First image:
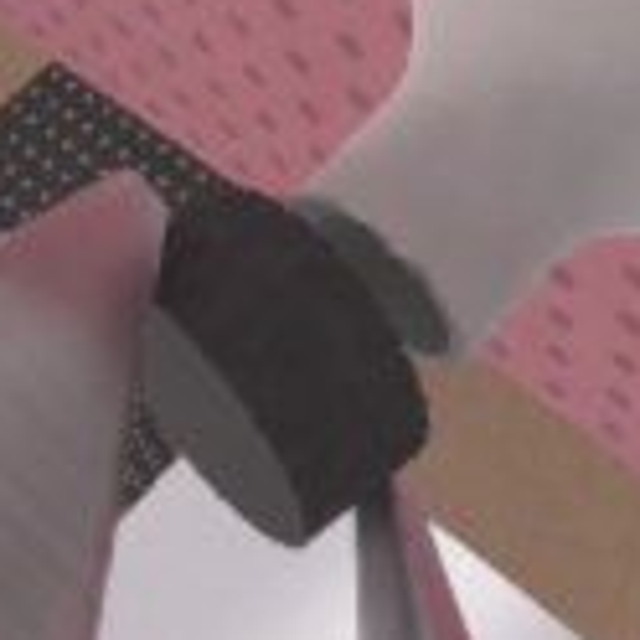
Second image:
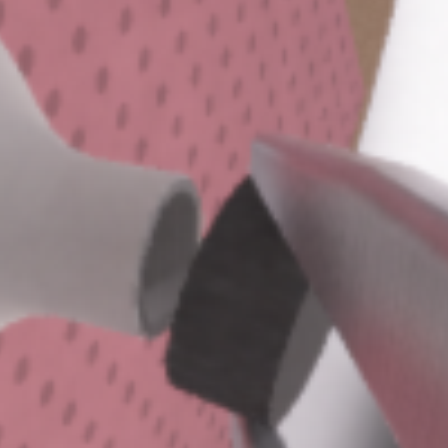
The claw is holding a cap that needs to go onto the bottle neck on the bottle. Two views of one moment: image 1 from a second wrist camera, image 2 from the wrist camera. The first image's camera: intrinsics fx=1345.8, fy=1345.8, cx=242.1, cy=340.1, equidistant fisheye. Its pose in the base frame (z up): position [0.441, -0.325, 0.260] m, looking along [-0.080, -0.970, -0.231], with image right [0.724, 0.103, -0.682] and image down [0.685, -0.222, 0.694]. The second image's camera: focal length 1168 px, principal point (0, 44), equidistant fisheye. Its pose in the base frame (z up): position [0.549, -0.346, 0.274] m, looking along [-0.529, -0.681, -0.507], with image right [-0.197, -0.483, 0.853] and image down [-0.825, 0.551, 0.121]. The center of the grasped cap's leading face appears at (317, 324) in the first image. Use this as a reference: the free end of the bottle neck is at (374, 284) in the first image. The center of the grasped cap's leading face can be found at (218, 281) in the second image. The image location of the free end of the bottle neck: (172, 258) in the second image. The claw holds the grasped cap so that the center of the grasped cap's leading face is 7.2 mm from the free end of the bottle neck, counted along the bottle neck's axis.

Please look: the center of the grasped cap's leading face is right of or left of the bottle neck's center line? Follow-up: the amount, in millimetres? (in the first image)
Left, 1.3 mm
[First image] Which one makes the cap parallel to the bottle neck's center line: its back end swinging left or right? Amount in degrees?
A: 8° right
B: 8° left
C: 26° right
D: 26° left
A
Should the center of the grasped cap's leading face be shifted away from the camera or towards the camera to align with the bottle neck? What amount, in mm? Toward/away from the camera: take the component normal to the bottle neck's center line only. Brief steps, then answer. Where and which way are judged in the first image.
The first image: leading end at (317, 324), bottle neck at (374, 284)
The second image: leading end at (218, 281), bottle neck at (172, 258)
Let g be the gap along the axis, d the offset away from the first image's camera, and s the offset to the right in the first image
s ≈ -1.3 mm
In the first image it looks 6.4 mm out along the axis: 0.95 g + 0.33 d = 6.4
In the second image it looks 1.8 mm across the axis (down is positive): -0.71 d - 0.71 s = 1.8
Solving: g = 7.2 mm, d = -1.2 mm
Final answer: Away, 1.2 mm
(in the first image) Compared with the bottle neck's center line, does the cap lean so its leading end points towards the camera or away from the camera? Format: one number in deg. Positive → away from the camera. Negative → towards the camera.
4
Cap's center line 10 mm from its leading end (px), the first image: (235, 385)
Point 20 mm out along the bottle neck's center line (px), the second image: (310, 286)
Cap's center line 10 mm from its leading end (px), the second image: (285, 307)
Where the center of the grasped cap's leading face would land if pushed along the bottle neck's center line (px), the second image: (169, 270)
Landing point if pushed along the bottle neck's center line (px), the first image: (366, 272)
